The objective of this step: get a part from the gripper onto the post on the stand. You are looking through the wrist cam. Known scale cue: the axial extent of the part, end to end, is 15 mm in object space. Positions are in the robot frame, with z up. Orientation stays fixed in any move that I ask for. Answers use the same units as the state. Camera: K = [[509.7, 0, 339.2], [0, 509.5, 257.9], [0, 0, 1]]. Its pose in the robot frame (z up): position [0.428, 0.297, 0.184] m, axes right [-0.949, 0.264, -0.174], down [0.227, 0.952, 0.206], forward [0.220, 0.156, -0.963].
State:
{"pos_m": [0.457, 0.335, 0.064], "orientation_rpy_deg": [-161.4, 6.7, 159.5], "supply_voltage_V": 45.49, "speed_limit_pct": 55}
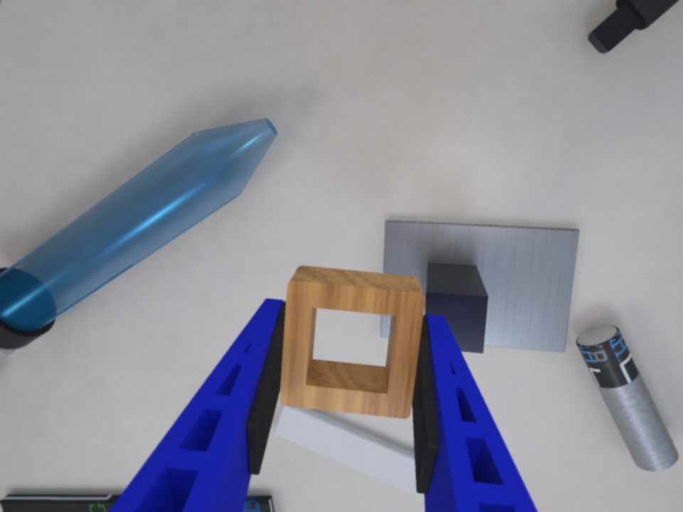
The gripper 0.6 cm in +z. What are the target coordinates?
[0.457, 0.335, 0.070]
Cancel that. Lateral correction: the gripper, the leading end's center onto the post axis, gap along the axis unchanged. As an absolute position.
[0.432, 0.346, 0.064]
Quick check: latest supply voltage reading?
45.49 V
